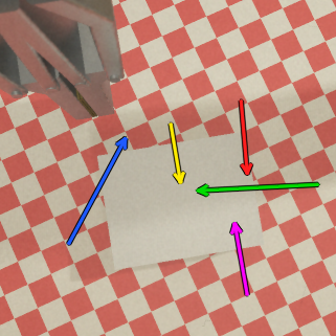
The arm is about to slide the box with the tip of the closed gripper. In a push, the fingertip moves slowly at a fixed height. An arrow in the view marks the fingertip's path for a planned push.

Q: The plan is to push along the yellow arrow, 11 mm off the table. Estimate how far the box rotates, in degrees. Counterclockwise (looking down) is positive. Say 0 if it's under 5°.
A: 0
